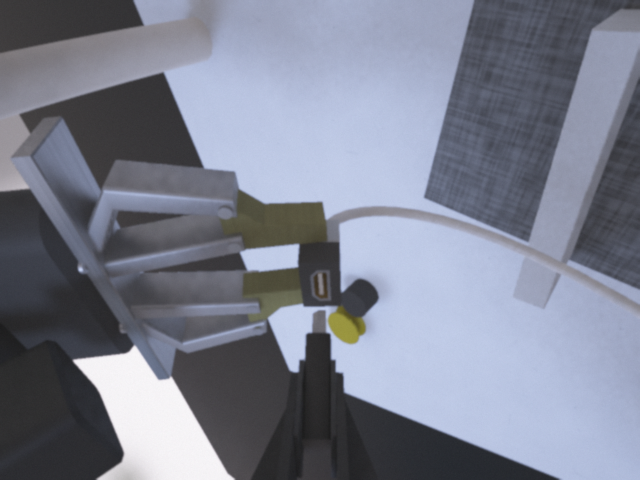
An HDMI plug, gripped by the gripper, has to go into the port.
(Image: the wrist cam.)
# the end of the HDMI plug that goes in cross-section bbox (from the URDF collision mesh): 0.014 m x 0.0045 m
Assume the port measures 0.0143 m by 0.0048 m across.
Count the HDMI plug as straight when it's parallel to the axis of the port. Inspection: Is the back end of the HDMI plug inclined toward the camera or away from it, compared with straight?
The back end is inclined 9° away from the camera.
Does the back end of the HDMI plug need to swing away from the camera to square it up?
No
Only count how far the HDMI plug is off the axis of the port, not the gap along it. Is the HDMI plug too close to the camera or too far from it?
Too far
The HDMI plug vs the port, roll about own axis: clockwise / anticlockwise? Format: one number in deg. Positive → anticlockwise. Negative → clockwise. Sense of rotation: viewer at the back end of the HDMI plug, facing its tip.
-2
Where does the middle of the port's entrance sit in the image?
(320, 285)
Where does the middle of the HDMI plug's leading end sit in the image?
(319, 319)
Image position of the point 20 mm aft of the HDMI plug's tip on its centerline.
(318, 377)
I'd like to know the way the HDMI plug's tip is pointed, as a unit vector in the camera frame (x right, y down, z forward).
[0.02, -0.80, 0.60]
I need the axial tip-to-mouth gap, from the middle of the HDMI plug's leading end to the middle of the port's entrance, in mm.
12.5 mm
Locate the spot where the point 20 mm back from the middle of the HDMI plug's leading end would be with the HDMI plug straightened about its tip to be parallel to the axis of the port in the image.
(318, 373)
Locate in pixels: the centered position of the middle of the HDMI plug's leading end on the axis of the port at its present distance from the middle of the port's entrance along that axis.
(320, 314)
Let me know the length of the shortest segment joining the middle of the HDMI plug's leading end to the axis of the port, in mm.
3.2 mm
